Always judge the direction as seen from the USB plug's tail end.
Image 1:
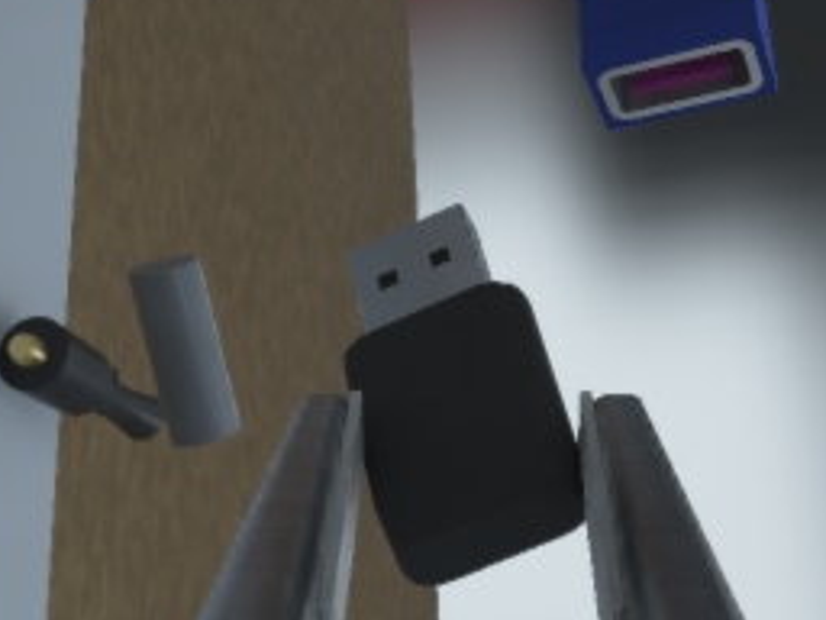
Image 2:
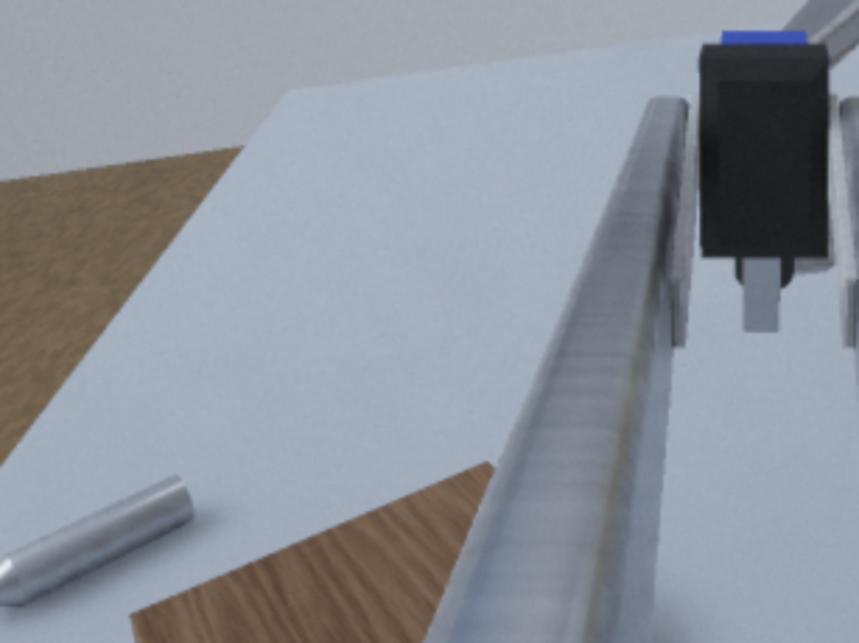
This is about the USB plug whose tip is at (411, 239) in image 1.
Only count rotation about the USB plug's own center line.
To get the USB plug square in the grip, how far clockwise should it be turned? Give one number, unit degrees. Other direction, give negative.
22
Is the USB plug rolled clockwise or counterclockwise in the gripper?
counterclockwise
